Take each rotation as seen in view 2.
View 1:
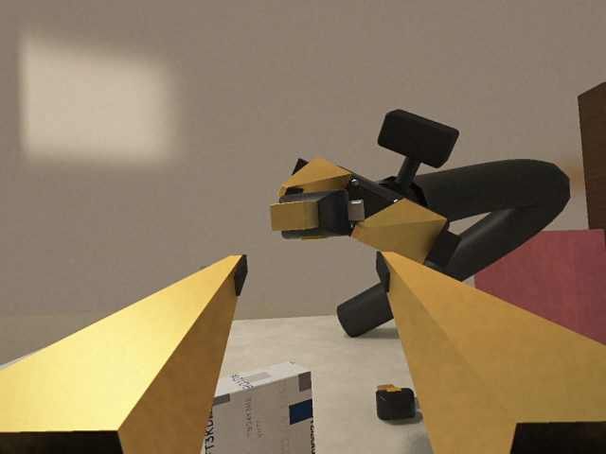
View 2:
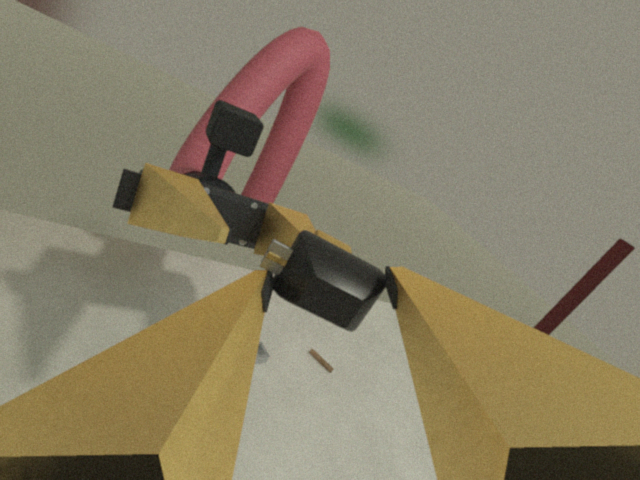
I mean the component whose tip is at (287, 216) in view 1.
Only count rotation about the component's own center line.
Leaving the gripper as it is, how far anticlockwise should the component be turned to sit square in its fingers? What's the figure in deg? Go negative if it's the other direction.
31
